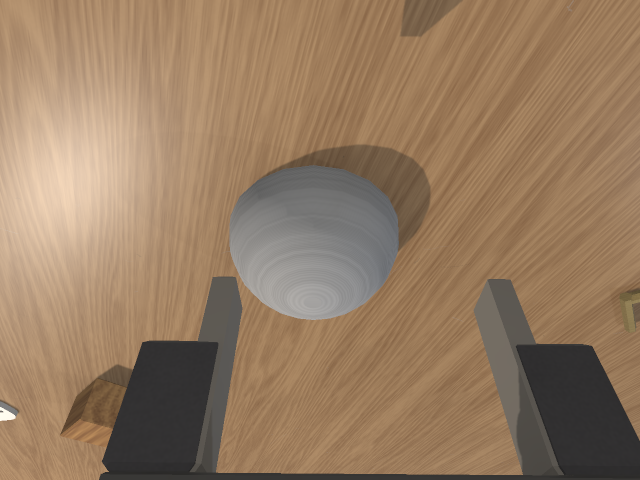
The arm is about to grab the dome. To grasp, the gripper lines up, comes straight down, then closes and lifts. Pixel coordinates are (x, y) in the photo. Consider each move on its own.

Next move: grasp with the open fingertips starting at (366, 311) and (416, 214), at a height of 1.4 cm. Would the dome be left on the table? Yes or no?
Yes

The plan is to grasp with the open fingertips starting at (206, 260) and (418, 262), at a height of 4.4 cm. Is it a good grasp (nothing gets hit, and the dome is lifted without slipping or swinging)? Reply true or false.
false
